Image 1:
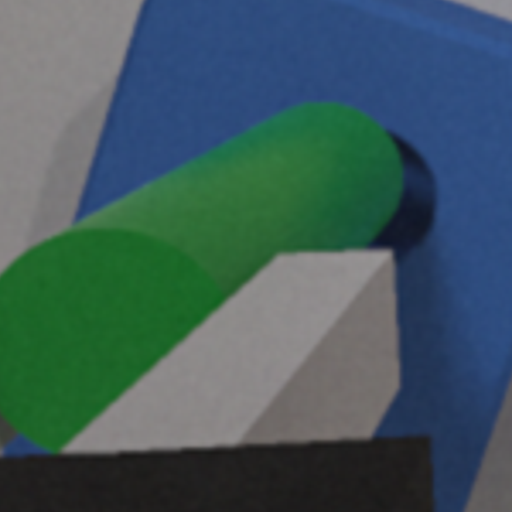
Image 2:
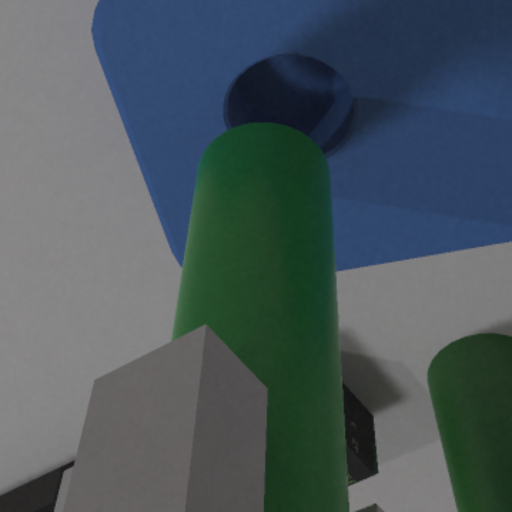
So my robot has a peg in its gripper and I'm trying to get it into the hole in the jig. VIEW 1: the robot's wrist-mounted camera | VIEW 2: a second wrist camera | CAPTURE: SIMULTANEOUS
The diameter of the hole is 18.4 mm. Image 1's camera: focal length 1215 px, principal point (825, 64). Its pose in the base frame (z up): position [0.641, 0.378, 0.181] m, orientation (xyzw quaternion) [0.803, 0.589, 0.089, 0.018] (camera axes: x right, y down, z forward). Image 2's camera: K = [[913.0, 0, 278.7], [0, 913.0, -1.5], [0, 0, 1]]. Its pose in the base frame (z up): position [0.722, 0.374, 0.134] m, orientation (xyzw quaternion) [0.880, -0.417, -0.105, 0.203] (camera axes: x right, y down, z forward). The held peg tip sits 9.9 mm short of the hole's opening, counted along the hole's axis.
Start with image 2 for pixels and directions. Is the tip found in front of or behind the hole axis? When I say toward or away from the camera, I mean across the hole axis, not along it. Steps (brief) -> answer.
Image 2: tip at (263, 178), hole at (290, 112)
Image 1: tip at (323, 177), hole at (360, 199)
Let g be the gap along the axis, d the offset away from image 2's camera, and s the offset to the right in image 2
s ≈ -3.5 mm
In image 2 it looks 8.9 mm out along the axis: 0.55 g + 0.83 d + 0.02 s = 8.9
In image 1 it looks -4.8 mm across the axis (down is positive): -0.98 d + 0.2 s = -4.8
Solving: g = 10.0 mm, d = 4.2 mm
=> behind
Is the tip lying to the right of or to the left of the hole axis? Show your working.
Tip at (263, 178), hole at (290, 112)
Gap along the axis ≈ 9.9 mm
Pushed straight in, it lands at (265, 135)
Its miss has a component of 24.0 px to the left
Scale that way ≈ 6.91 px/mm
Offset = 24.0 / 6.91 = 3.5 mm
=> left
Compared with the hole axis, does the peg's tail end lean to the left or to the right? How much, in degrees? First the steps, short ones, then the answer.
Tip at (263, 178)
30 mm back along its center line: (255, 352)
If it were straight, that would be at (255, 352)
The difference has a component of 0.0 px to the left
At about 9.38 px/mm, that's 0.0 / 9.38 = 0.0 mm
Its tail end leans asin(0.0 / 30) = 0° that way
=> 0°
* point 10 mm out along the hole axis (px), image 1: (338, 220)
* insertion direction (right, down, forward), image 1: [-0.12, -0.13, 0.98]
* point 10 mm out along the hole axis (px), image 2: (290, 153)
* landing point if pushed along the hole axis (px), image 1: (346, 159)
